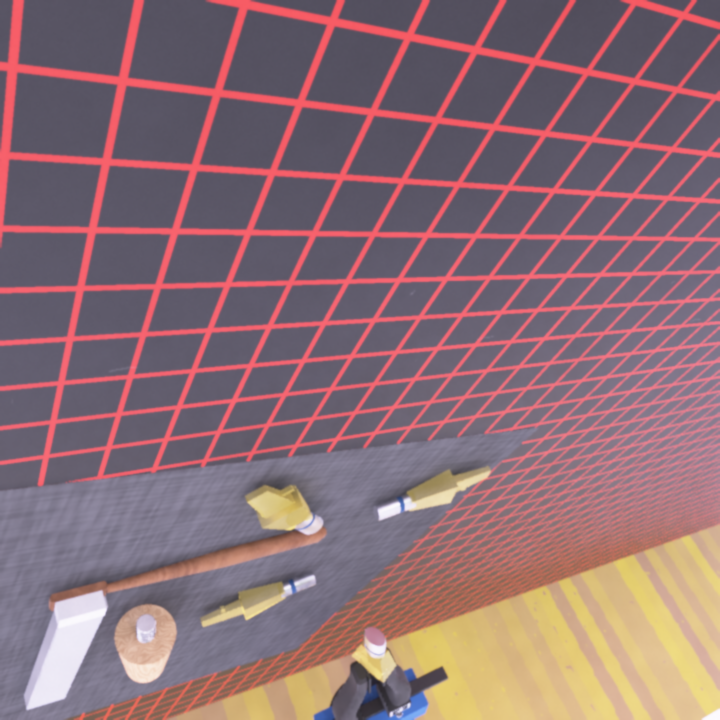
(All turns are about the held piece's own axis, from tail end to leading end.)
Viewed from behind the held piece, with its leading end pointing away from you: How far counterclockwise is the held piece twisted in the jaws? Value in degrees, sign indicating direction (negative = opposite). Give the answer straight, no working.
-26.6
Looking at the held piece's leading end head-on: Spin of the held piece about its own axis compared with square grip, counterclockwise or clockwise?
Counterclockwise
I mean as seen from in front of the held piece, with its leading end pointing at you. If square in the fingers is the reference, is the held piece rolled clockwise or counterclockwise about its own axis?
Counterclockwise
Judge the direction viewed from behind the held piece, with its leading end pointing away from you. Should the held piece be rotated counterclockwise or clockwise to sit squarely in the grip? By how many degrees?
Counterclockwise, 26.6 degrees
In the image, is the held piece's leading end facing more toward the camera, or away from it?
Toward
